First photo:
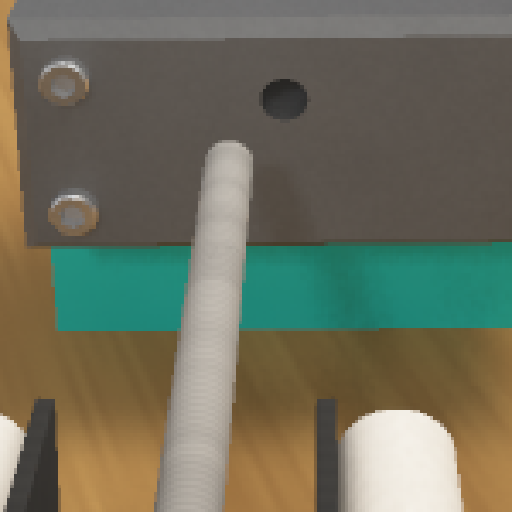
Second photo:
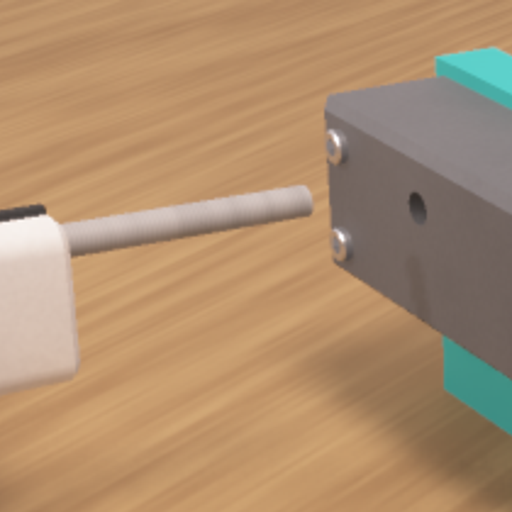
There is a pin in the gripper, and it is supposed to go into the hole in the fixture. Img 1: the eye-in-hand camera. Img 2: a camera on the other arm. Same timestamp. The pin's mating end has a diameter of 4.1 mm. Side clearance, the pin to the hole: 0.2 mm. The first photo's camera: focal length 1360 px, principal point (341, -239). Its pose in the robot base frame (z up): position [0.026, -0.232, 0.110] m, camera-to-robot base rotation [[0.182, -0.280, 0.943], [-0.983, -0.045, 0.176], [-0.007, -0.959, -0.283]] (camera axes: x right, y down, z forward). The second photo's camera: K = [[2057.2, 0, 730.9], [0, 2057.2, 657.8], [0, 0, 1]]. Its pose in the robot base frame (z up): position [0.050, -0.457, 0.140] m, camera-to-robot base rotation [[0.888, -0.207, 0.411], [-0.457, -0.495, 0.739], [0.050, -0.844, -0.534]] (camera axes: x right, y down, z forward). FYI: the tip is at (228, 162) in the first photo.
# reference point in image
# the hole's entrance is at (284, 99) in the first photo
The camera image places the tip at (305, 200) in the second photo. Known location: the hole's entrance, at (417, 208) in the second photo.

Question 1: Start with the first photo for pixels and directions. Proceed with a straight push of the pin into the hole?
No. Shift the pin 4.4 mm right and 1.9 mm farther from the camera. Then guide it straight in.
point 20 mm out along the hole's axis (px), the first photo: (276, 228)
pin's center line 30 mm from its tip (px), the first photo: (199, 418)
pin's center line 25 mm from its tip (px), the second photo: (123, 231)
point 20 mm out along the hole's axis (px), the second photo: (281, 236)
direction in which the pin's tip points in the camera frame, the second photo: [0.78, -0.28, 0.57]
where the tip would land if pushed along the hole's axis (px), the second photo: (400, 182)
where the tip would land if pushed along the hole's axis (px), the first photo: (239, 77)
